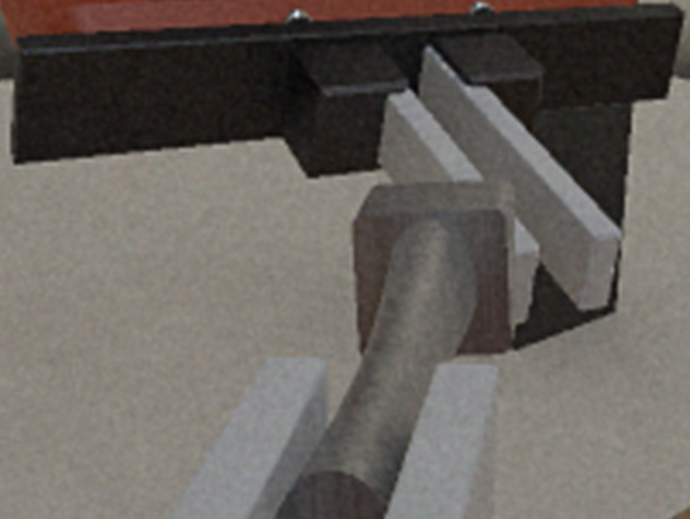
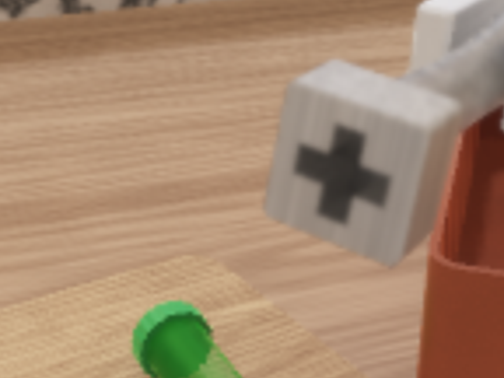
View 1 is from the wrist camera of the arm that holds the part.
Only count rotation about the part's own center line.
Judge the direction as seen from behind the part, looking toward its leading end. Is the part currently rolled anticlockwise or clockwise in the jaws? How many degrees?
Anticlockwise, 5°

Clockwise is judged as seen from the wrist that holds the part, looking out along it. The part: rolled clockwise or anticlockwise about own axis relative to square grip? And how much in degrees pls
Anticlockwise, 5°
